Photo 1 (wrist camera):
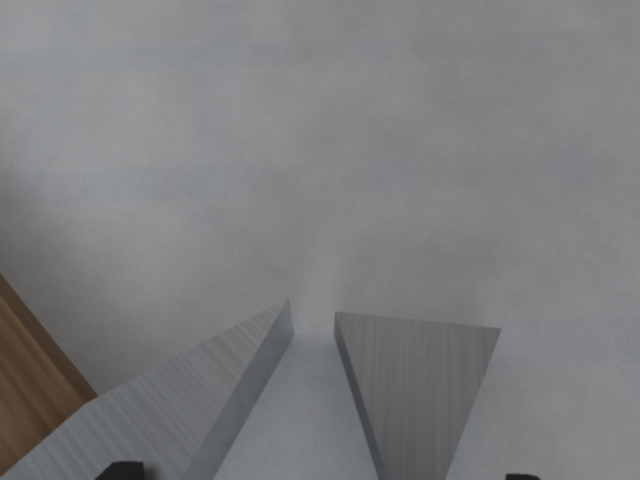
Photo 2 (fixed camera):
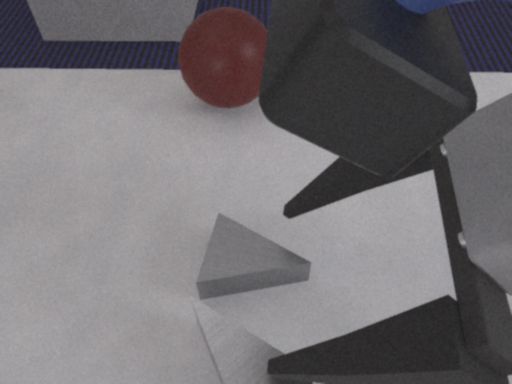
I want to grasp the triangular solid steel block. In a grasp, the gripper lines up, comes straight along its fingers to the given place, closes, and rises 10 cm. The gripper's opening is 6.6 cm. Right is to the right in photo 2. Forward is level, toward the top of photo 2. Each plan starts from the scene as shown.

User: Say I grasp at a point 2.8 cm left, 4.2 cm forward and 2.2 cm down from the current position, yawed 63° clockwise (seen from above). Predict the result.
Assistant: It slips out of the fingers as they lift.

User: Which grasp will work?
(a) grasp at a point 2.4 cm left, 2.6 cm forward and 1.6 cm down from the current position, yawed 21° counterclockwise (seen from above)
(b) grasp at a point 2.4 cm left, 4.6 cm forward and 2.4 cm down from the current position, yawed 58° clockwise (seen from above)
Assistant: (a)

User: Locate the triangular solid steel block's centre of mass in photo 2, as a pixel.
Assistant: (242, 260)

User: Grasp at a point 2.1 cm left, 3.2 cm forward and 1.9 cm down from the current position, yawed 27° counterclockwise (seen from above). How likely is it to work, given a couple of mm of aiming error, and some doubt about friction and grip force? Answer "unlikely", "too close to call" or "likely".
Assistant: likely

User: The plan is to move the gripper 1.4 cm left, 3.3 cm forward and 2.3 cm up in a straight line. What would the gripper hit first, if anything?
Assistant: Nothing

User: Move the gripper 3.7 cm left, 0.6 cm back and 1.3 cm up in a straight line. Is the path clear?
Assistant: Yes
